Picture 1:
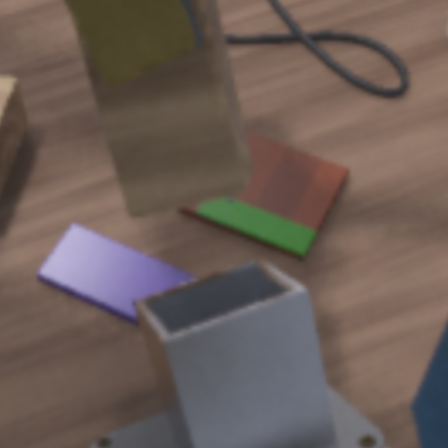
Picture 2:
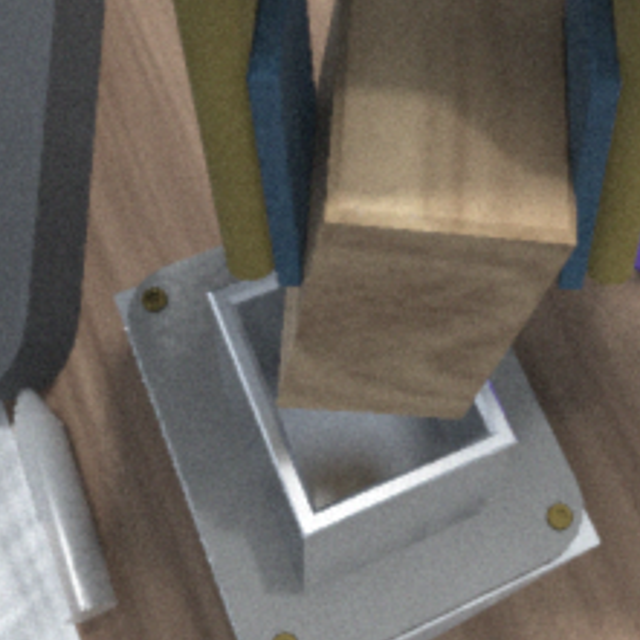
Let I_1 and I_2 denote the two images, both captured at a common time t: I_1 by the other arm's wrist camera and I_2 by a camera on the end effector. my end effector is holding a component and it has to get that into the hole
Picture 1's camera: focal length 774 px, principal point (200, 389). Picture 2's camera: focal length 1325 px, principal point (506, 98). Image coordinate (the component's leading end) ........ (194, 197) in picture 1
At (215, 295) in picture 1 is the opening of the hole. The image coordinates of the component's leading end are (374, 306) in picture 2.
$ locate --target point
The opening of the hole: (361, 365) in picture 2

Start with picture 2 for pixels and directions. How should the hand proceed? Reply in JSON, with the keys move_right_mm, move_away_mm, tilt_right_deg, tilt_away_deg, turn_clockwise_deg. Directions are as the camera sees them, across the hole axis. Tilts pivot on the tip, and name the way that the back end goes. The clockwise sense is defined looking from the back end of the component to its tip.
{"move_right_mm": -0.7, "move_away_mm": 0.7, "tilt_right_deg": -5, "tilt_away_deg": -1, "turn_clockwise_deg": -26}
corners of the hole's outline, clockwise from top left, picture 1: (144, 300), (253, 262), (292, 289), (171, 333)
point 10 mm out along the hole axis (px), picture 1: (206, 258)
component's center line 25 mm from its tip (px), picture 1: (167, 87)
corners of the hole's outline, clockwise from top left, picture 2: (234, 301), (400, 238), (490, 430), (316, 507)
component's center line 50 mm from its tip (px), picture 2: (451, 106)
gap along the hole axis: 25.1 mm
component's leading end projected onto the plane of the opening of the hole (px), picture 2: (365, 370)
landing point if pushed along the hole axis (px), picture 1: (218, 293)
